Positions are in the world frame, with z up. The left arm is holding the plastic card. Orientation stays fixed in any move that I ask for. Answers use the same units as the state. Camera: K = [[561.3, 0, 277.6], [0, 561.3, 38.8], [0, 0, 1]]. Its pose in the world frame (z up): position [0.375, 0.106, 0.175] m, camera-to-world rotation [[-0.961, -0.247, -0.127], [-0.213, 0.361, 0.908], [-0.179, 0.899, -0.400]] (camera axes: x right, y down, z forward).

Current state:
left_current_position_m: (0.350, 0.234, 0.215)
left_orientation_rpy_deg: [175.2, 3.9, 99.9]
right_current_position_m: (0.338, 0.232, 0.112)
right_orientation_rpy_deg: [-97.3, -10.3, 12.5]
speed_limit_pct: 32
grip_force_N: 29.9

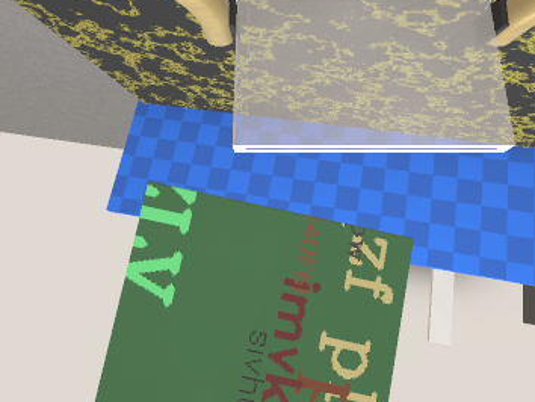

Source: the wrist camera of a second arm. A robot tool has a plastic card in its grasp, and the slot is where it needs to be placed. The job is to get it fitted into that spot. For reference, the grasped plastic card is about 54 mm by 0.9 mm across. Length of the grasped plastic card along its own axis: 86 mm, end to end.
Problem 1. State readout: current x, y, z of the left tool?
(0.350, 0.234, 0.215)

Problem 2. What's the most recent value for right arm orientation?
[-97.3, -10.3, 12.5]
